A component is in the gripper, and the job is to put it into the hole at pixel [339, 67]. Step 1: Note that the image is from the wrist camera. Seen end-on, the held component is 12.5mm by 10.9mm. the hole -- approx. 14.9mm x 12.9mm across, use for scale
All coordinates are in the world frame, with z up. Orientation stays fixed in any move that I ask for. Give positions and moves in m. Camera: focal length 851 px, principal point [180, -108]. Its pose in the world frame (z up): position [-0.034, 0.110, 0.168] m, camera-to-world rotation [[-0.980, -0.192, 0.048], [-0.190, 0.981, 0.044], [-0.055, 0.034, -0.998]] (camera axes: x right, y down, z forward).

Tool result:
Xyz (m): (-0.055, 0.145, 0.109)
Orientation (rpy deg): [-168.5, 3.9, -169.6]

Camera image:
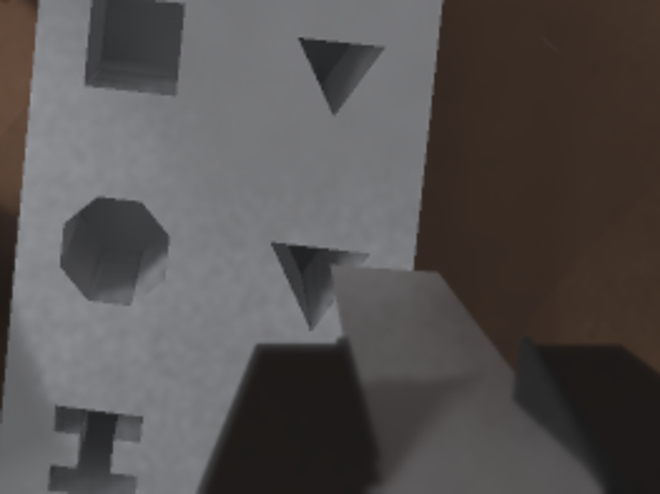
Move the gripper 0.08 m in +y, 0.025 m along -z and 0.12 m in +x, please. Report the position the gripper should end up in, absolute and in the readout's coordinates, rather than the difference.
(0.065, 0.225, 0.084)
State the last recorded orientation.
[-168.5, 3.9, -169.6]
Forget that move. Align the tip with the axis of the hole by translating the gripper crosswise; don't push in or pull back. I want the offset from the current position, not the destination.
(0.003, -0.017, 0.000)
